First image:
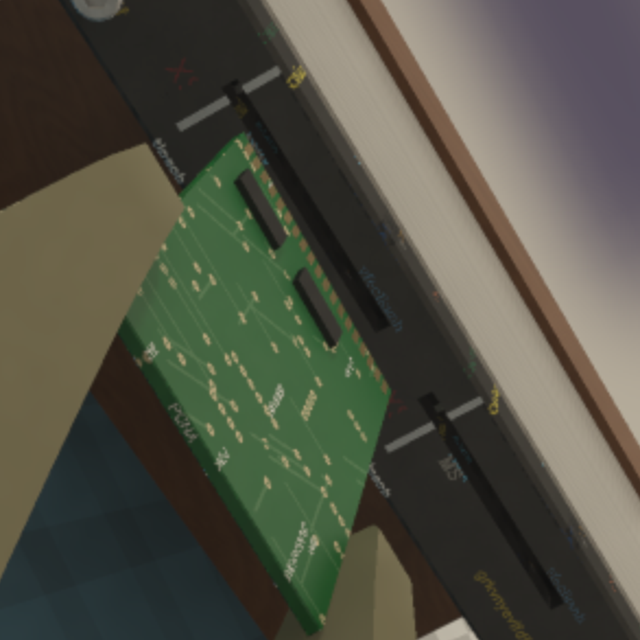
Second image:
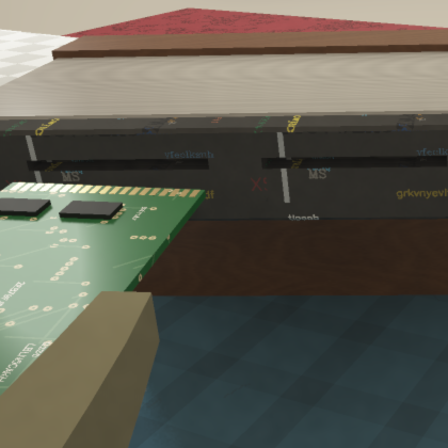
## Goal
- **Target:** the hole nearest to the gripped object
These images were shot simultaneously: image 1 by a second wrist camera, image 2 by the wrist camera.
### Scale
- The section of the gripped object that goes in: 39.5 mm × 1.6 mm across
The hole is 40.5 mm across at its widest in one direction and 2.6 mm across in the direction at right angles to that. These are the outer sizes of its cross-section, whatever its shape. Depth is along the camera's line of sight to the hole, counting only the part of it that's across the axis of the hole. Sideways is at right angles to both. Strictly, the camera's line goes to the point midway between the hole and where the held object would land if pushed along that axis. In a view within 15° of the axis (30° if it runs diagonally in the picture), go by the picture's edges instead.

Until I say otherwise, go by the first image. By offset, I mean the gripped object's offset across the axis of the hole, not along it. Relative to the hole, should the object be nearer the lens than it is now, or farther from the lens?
Nearer
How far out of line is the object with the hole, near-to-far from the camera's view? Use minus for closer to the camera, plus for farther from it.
+2.3 mm
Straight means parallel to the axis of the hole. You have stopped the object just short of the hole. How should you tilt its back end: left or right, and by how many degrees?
Right, 1.8°
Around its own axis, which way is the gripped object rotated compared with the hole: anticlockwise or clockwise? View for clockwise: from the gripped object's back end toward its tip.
Clockwise
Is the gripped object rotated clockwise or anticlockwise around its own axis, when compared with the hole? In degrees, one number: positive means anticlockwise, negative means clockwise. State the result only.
-2.3
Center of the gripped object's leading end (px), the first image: (314,267)
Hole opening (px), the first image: (308,209)
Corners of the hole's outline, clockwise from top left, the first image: (220,87), (236,78), (391,325), (375,333)
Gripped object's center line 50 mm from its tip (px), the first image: (244,402)
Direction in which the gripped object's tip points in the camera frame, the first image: [-0.01, -0.36, 0.93]
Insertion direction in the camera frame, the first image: [-0.03, -0.38, 0.93]
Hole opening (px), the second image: (117,164)
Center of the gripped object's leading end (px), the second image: (109,189)
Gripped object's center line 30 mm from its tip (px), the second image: (34,258)
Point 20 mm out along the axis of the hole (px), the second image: (78,199)
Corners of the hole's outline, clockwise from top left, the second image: (26,160), (207,158), (209,169), (29,171)
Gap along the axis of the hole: 15.4 mm
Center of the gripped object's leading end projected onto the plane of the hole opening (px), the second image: (137,163)
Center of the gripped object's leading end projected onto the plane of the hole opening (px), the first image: (327,235)
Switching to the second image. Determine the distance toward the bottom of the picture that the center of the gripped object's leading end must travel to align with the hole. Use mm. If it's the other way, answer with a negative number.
0.5
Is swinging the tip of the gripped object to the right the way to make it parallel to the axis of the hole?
No
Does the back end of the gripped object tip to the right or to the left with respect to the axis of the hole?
Left
